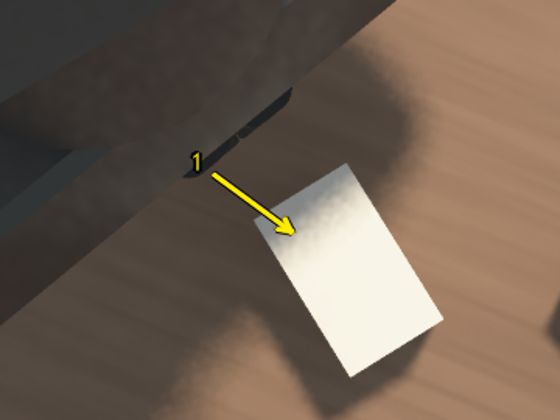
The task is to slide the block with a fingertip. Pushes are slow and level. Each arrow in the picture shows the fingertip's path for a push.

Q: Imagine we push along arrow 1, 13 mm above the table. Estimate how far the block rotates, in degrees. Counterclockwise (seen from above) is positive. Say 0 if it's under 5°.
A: 0
